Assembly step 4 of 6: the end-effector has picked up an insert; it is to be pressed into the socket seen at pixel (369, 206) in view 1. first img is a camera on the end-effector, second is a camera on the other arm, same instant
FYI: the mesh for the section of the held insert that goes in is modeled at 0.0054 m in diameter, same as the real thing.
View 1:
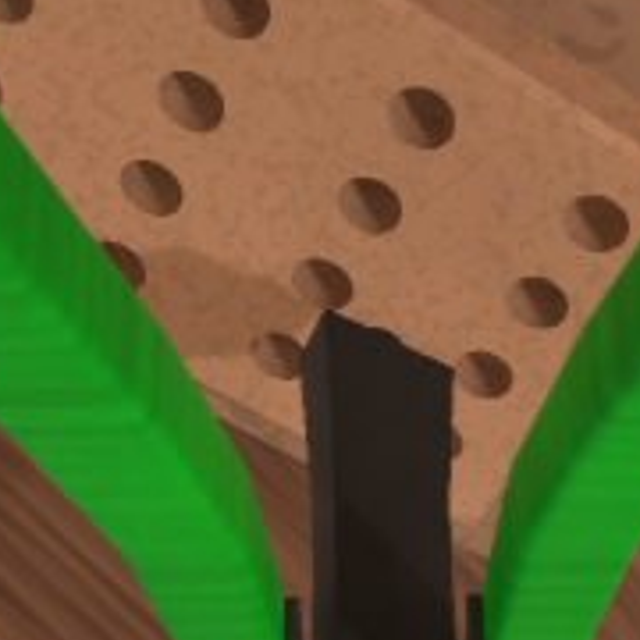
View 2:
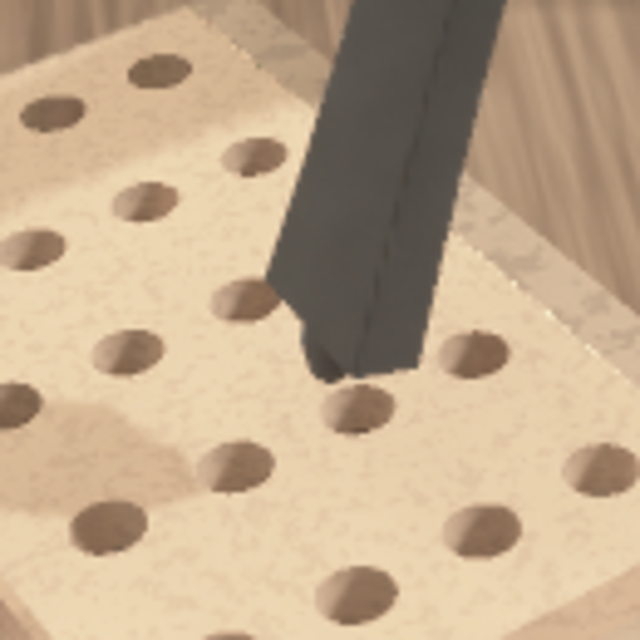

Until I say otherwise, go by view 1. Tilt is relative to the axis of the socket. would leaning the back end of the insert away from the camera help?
yes
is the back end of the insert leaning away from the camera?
no
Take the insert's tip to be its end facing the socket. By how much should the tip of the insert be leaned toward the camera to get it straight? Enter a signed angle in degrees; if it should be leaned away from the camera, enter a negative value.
17°
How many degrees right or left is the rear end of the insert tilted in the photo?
9° right.
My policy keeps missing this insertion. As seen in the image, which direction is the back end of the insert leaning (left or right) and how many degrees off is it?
Right, 9 degrees
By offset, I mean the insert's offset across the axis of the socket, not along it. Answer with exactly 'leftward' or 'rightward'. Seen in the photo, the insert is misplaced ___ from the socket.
rightward
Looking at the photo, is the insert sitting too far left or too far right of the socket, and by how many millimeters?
Too far right, 4.3 mm
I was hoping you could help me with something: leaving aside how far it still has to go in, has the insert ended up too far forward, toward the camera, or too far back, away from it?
back
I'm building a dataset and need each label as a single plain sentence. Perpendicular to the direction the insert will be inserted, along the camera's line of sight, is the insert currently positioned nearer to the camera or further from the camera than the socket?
It is positioned further from the camera.
